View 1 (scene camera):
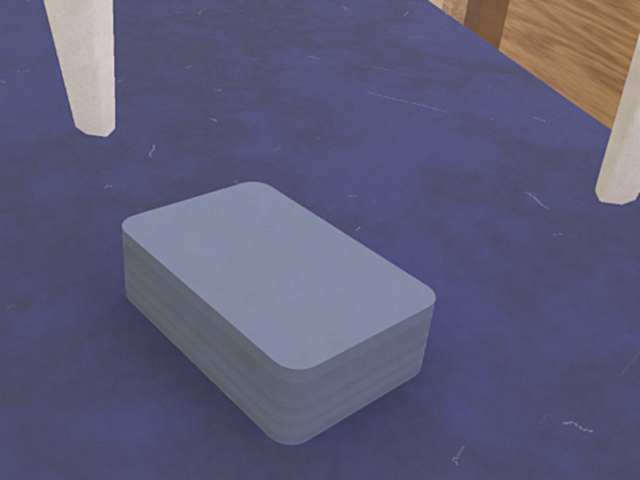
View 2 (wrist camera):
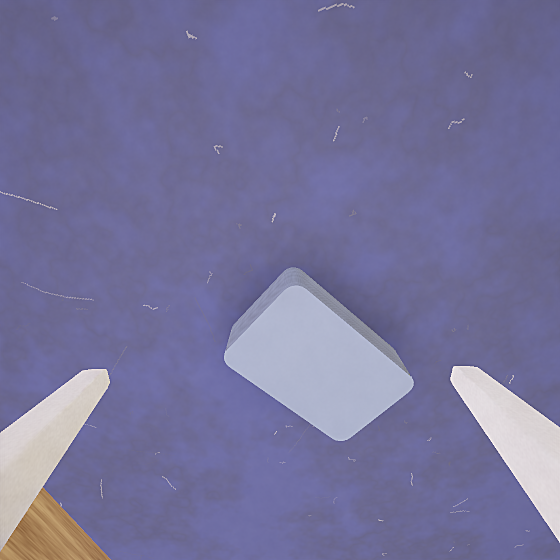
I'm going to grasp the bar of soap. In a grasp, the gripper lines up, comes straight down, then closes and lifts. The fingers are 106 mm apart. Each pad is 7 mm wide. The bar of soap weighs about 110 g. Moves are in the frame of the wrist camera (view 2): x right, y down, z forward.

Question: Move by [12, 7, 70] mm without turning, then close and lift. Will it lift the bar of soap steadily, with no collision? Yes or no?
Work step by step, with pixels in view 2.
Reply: Open fingertips: [202, 349] and [400, 347]
Their height above the table: 17 mm
Way in: clear.
The fingers overlap it by 10 mm from their tips.
Width at the pads: 84 mm
Once gripped, the pads press on it about 15° from head-on.
Weight: about 110 g
Center of mass: [317, 356], 10 mm horizontally from the middle of where it's gripped
The pads can hold that.
Answer: Yes

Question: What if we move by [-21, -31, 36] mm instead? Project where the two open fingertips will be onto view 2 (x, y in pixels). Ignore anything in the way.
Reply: [107, 276] and [355, 274]

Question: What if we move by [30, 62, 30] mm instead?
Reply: [223, 504] and [483, 502]

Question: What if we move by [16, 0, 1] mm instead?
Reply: [163, 374] and [501, 372]

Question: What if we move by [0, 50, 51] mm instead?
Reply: [167, 447] and [391, 445]
